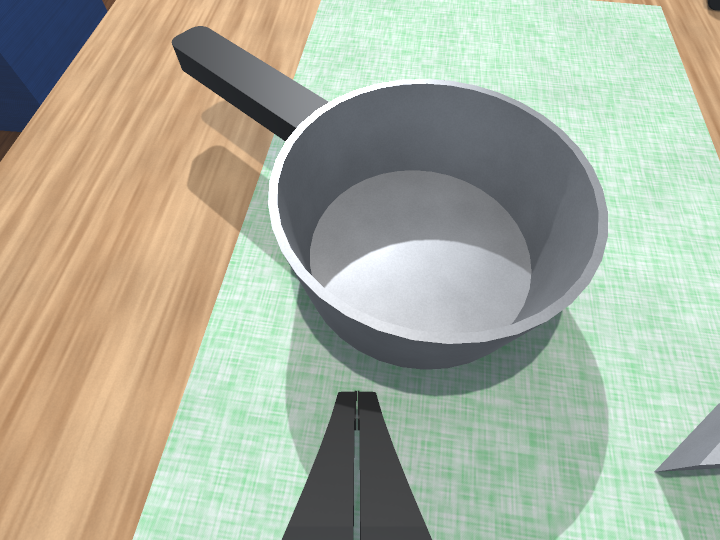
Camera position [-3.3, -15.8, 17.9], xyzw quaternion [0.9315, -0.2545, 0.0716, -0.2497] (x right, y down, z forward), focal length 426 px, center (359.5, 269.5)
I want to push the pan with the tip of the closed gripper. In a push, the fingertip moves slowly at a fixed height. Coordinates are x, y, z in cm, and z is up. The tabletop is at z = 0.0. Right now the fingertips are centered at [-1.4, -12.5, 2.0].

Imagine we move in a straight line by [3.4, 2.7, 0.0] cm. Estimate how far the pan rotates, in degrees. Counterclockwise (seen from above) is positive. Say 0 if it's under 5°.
0

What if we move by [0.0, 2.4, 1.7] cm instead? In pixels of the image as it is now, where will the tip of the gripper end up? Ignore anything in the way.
[322, 326]

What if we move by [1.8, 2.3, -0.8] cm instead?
[365, 331]
